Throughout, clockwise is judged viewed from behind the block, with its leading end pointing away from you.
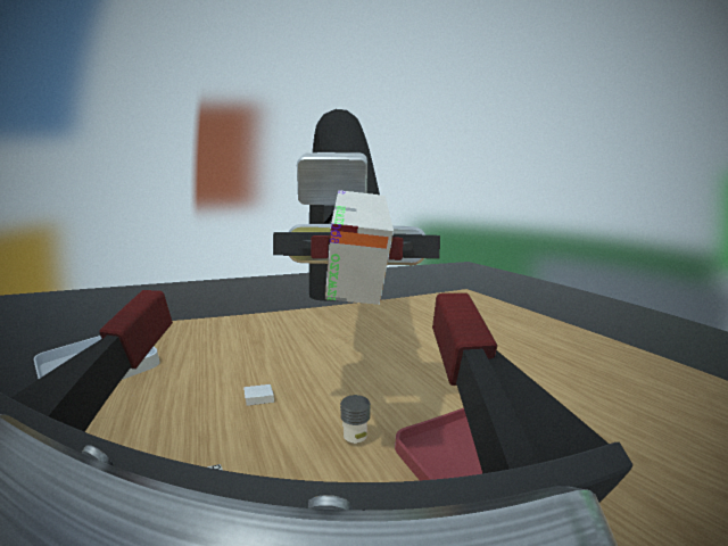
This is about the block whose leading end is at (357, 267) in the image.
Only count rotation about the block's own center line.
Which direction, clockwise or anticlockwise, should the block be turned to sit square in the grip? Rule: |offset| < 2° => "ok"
clockwise
